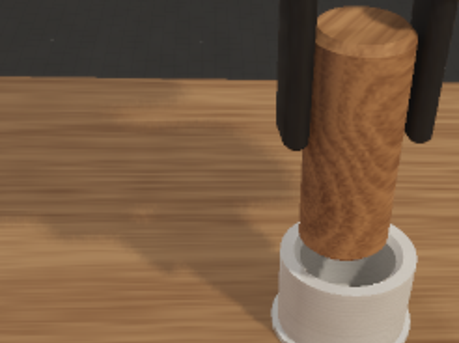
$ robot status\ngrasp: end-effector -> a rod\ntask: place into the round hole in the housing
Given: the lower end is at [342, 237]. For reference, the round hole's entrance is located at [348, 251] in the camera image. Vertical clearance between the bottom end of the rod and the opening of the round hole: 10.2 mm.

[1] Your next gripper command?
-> Shift the rod 2.2 mm to the right and 7.3 mm further from the camera. Then slide it straight in.
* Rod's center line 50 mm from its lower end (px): [359, 69]
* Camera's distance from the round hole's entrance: 23.6 cm
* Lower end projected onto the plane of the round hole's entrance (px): [339, 265]
